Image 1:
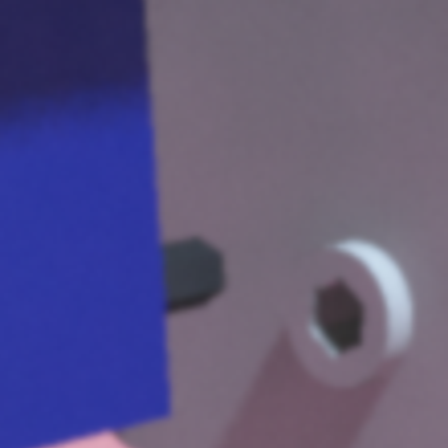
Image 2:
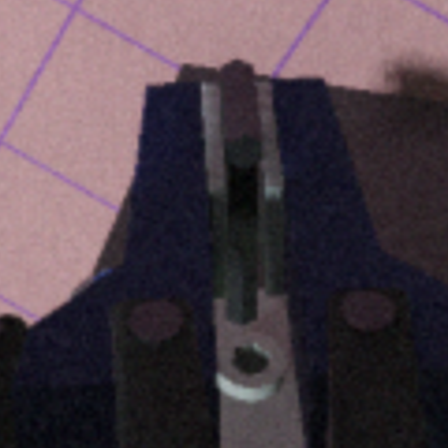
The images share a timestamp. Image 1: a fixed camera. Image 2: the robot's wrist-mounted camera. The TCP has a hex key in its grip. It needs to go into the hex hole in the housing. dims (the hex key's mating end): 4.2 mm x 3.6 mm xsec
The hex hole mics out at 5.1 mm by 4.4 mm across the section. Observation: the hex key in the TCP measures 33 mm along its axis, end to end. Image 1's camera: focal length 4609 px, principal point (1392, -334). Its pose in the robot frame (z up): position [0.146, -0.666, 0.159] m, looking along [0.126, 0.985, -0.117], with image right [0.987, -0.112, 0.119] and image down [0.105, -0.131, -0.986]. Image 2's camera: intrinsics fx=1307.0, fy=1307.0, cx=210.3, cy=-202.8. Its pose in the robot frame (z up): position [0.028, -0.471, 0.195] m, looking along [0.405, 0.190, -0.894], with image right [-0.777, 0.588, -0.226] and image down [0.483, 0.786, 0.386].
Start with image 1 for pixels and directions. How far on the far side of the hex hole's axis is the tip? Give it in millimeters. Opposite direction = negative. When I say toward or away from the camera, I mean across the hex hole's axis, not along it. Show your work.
Image 1: tip at (204, 270), hex hole at (337, 317)
Image 2: tip at (241, 314), hex hole at (250, 359)
Let g be the gap along the axis, d the offset away from image 1's camera, and s the offset downward in image 1
s ≈ -4.4 mm
In image 1 it looks 6.9 mm out along the axis: 0.71 g + 0.71 d + 0.01 s = 6.9
In image 2 it looks -1.2 mm across the axis (right is positive): 0.98 d - 0.21 s = -1.2
Solving: g = 11.9 mm, d = -2.2 mm
So: -2.2
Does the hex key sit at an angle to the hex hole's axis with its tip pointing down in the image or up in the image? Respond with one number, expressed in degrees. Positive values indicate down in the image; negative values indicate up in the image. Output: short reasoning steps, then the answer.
Tip at (204, 270)
10 mm back along its center line: (80, 298)
If it were straight, that would be at (76, 296)
The difference has a component of 2.7 px down in the image
At about 17.45 px/mm, that's 2.7 / 17.45 = 0.2 mm
Its back end leans asin(0.2 / 10) = 1° that way, so its tip points up in the image
So: -1
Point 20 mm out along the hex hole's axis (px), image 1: (91, 372)
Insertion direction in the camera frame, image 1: [0.52, -0.04, 0.86]
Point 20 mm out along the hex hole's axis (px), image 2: (254, 230)
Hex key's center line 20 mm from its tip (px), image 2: (239, 172)
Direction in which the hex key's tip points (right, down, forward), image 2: [0.02, 0.92, 0.39]
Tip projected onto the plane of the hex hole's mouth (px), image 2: (239, 391)
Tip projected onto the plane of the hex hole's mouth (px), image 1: (348, 240)
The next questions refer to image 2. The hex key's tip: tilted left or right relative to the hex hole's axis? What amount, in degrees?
Right, 2 degrees
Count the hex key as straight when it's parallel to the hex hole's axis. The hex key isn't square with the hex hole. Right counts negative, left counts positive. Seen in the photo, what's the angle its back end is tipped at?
2°
